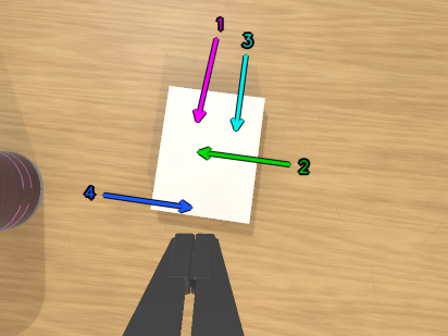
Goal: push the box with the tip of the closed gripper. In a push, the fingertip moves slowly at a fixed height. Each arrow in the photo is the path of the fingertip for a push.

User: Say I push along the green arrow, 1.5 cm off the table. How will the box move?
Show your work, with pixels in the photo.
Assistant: The push goes from (288, 164) to (199, 152).
In the photo, it goes mostly left.
The center of mass is at (208, 154).
The push's line passes through the center of mass.
Pushing left, through the center of mass, slides it with almost no turn.
Answer: It slides along with almost no turn.
